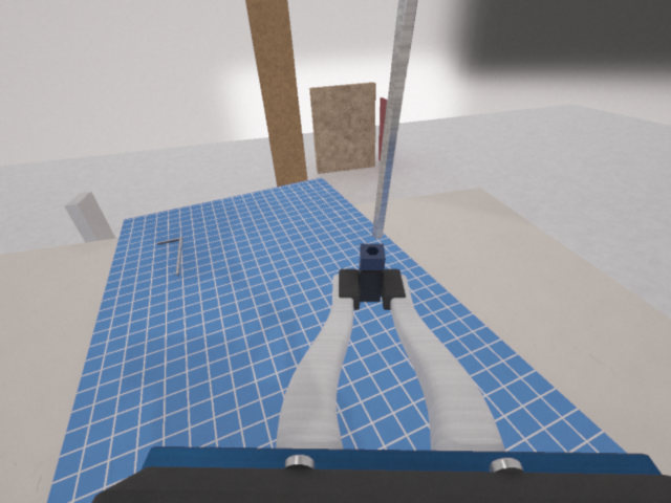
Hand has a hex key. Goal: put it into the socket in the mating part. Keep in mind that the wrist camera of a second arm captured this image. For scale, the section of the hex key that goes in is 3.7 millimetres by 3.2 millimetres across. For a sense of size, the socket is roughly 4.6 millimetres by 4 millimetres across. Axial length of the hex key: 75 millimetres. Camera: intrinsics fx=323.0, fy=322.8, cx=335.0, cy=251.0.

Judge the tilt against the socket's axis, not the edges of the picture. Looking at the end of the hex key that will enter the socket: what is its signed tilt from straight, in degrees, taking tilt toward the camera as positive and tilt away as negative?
-4°

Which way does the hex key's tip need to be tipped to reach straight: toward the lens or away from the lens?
Toward the lens, by 4°.

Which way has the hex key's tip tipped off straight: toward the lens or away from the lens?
Away from the lens, by 4°.

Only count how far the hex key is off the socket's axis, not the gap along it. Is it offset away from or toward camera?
Toward

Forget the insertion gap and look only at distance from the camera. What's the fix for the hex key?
Move it away from the camera.

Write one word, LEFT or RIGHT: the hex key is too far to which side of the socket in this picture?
RIGHT

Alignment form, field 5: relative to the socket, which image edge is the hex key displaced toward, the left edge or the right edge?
Right edge
